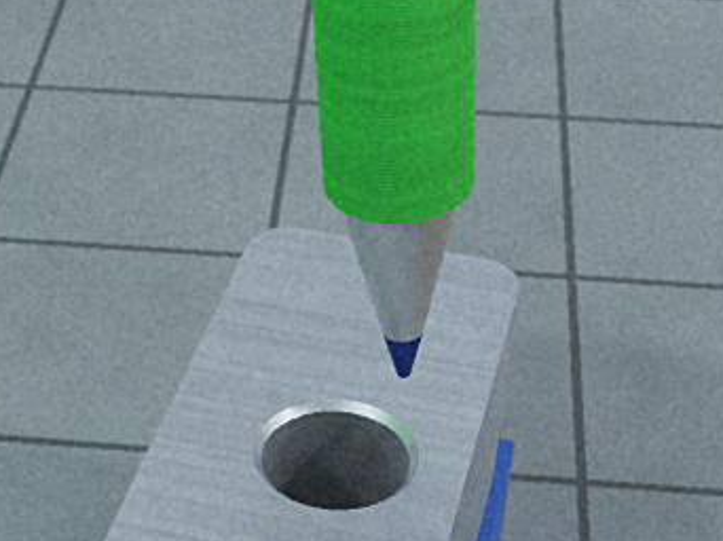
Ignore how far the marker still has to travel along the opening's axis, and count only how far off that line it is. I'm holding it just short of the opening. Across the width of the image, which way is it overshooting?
To the right.

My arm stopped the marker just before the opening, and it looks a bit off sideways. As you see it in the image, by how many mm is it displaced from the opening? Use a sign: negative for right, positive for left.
-6.6 mm

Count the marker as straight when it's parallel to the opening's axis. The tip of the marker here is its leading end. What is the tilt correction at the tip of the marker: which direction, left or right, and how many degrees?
Left, 5°

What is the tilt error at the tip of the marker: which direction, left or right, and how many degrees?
Right, 5°

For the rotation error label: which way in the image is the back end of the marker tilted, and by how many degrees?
Left, 5°

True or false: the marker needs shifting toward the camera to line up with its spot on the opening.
True
